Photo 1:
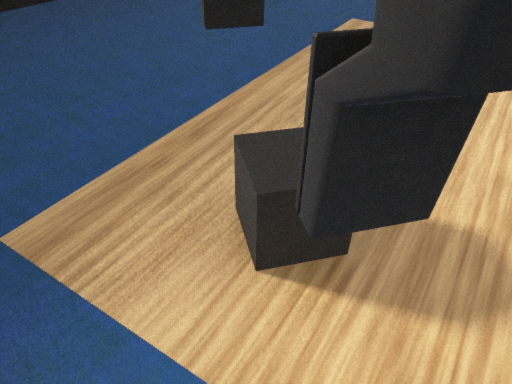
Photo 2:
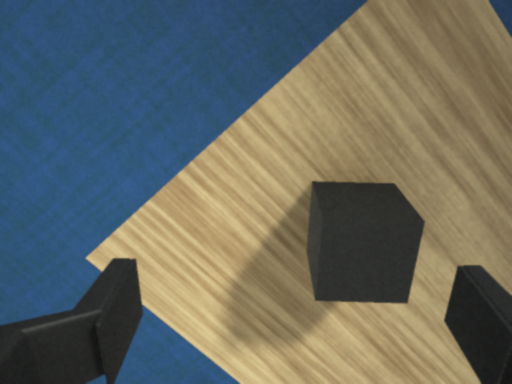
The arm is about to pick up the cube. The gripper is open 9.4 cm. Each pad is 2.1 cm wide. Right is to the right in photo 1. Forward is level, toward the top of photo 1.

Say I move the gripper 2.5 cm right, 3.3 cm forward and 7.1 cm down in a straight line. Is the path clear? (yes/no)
yes
